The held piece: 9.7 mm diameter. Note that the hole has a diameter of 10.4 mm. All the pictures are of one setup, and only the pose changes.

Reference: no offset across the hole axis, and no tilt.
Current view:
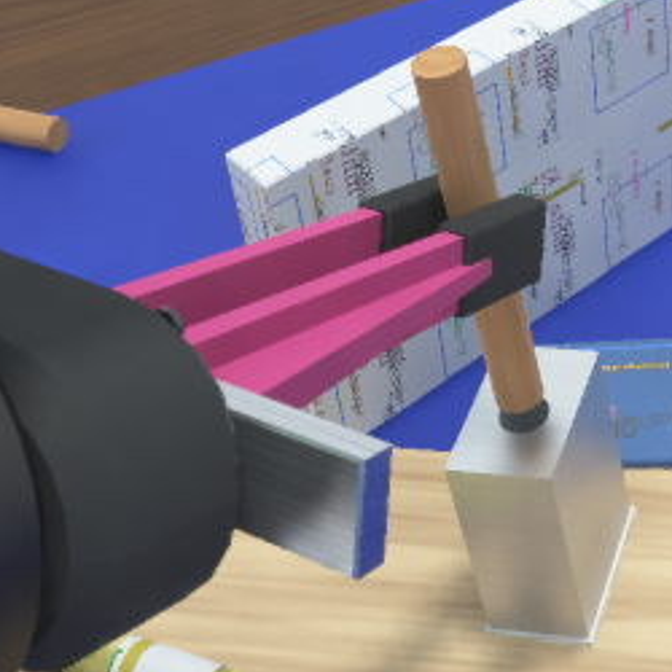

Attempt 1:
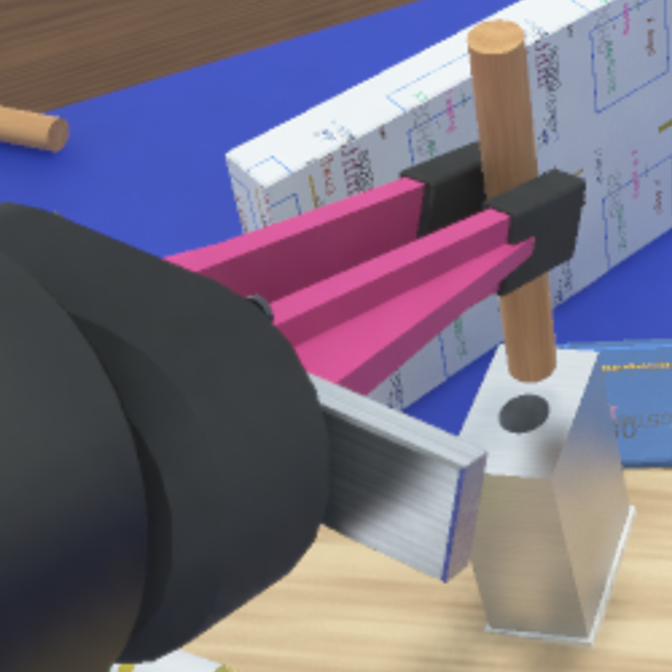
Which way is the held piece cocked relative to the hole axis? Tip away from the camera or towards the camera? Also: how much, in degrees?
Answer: away, 4.3 deg
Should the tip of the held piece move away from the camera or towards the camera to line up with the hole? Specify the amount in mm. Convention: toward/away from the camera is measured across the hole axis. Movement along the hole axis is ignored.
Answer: towards, 1.1 mm
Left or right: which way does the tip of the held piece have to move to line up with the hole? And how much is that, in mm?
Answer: left, 3.8 mm
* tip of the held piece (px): [532, 364]
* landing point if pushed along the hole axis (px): [541, 404]
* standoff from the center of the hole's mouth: 11.3 mm

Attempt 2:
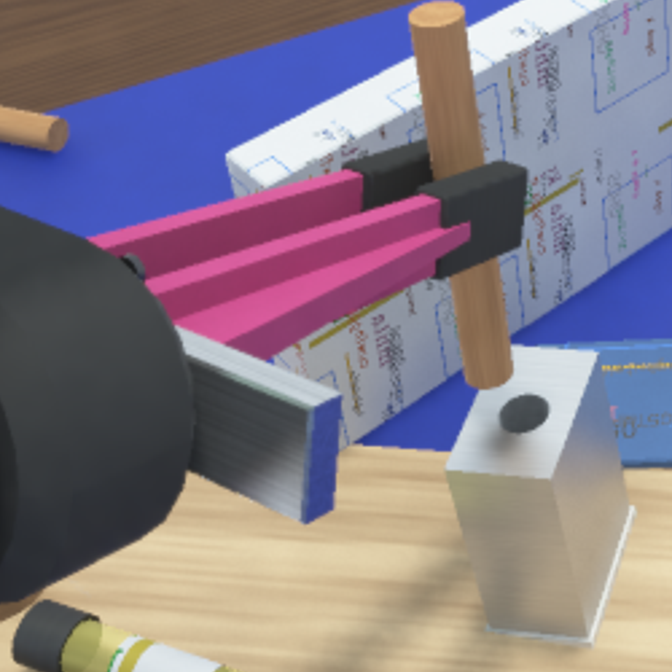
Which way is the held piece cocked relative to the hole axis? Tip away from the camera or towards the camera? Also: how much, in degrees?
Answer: towards, 4.0 deg
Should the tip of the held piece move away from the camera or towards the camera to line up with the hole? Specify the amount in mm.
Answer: towards, 4.4 mm
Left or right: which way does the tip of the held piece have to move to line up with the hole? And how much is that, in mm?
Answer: right, 4.6 mm
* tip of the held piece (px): [489, 373]
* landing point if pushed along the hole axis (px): [497, 404]
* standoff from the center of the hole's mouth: 9.0 mm

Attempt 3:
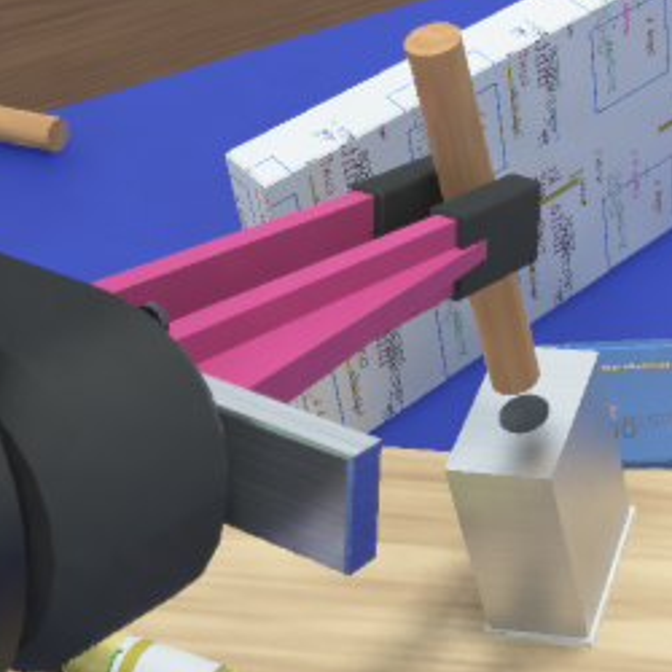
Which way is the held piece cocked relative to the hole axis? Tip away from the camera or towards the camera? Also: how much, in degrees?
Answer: away, 0.2 deg
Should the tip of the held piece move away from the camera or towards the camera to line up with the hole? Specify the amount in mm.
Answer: 0.0 mm
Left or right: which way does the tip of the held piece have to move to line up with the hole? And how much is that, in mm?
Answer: 0.0 mm
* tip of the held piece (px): [515, 377]
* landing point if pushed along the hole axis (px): [524, 413]
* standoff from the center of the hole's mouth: 10.2 mm

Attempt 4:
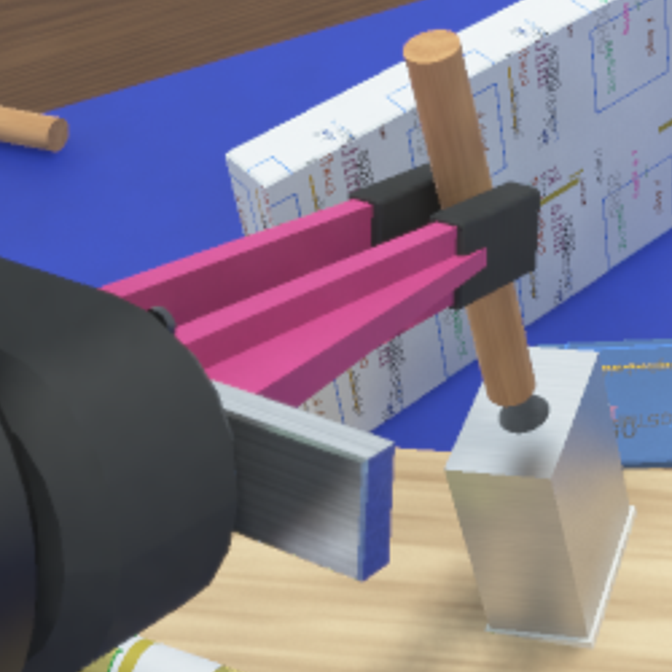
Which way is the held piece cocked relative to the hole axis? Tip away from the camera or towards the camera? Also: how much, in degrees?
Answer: away, 0.3 deg
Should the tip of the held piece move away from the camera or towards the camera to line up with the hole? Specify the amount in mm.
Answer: away, 3.2 mm
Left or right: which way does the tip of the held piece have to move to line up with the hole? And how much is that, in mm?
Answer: right, 1.2 mm
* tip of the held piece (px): [511, 387]
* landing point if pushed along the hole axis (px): [520, 426]
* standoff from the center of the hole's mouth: 11.0 mm

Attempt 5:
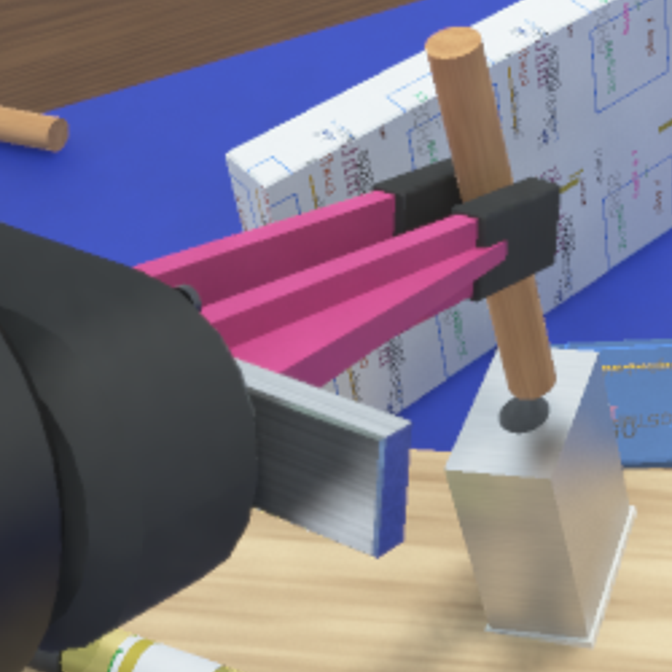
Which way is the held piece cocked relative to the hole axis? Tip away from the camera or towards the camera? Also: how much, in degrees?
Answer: towards, 0.3 deg
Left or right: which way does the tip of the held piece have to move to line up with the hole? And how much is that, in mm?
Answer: left, 3.0 mm
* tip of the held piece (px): [532, 381]
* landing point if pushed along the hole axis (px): [539, 411]
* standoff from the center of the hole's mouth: 8.6 mm

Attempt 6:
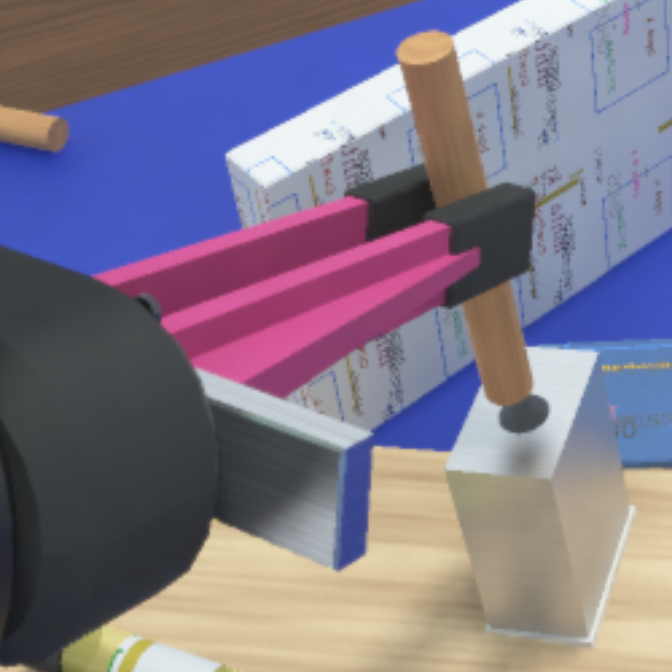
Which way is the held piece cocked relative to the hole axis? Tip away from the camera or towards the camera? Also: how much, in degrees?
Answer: 0.0 deg
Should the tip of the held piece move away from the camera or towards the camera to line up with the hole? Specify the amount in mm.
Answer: away, 1.7 mm
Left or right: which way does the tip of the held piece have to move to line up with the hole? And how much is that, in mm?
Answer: right, 1.6 mm
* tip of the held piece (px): [509, 387]
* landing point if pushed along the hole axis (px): [517, 421]
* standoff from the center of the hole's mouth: 9.8 mm
